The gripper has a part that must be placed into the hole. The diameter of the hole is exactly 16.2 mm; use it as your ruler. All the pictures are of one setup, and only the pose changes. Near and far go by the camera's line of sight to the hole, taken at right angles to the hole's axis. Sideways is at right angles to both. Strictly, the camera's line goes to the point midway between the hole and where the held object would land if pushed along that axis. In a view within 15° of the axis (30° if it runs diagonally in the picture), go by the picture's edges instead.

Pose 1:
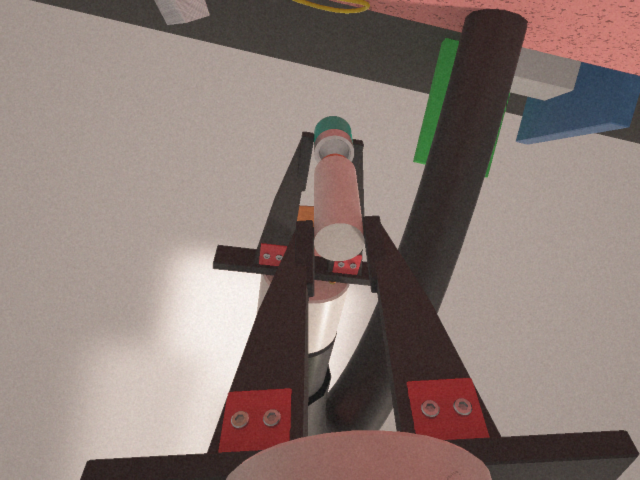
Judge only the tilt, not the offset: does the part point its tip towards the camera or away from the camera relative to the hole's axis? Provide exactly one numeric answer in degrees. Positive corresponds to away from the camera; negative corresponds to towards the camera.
0
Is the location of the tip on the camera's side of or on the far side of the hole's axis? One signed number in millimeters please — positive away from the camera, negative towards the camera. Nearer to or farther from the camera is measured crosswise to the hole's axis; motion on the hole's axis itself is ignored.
-6.5
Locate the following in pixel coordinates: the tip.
[334, 166]

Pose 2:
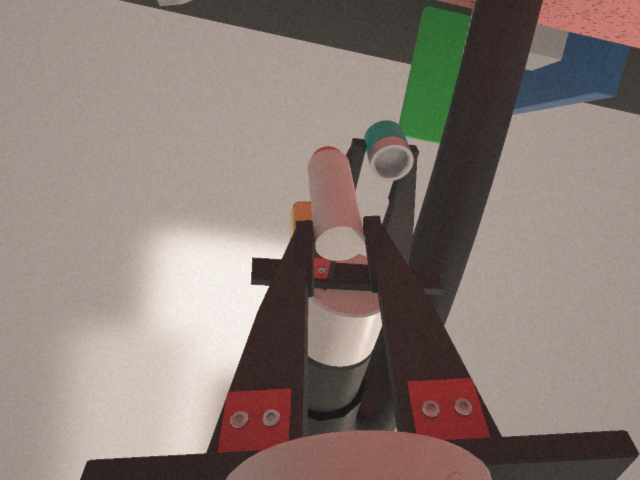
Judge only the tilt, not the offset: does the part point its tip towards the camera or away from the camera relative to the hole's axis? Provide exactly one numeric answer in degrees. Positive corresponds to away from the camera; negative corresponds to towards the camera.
-2
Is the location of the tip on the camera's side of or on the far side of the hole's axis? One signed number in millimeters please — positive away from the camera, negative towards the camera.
-12.2
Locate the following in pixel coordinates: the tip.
[327, 158]

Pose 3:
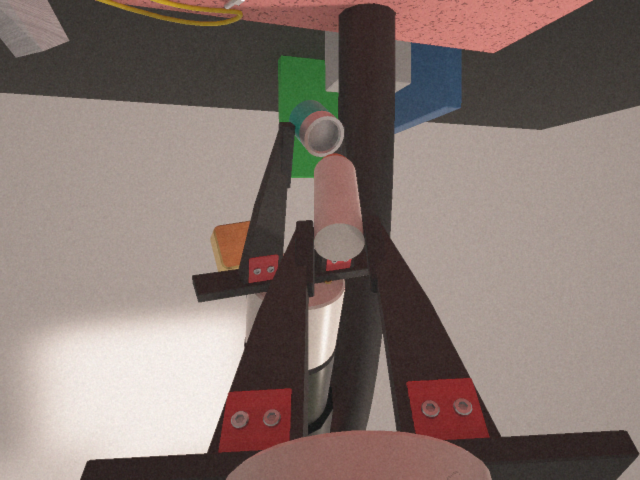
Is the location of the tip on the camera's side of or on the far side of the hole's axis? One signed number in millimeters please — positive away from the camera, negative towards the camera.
6.7
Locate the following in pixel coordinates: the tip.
[334, 166]

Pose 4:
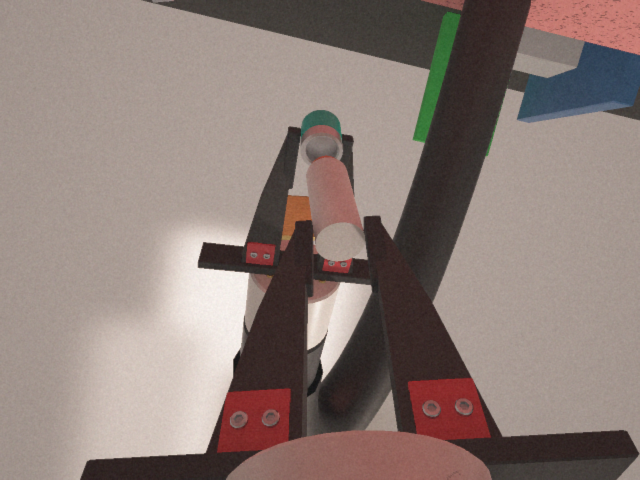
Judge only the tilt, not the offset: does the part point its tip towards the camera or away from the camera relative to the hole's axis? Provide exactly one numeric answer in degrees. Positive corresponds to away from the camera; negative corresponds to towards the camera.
4
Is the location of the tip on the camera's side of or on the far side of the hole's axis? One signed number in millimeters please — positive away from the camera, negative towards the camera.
1.8
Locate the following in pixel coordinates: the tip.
[325, 169]

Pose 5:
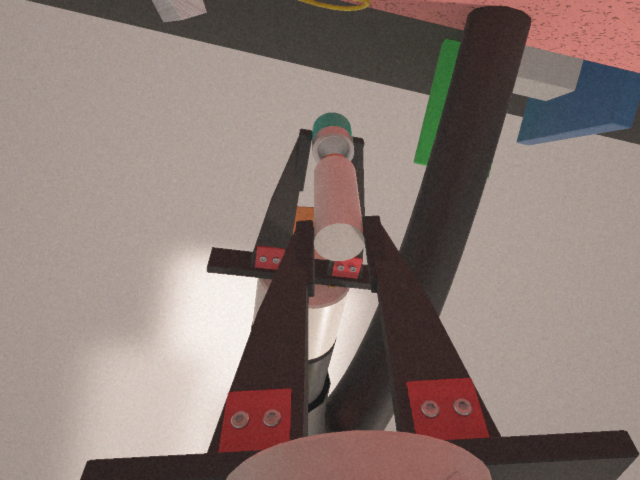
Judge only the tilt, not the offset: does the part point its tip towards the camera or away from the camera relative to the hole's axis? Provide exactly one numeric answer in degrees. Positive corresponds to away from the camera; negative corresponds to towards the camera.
0
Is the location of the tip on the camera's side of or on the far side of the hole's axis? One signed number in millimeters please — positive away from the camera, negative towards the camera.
0.0
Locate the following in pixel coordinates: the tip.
[334, 166]
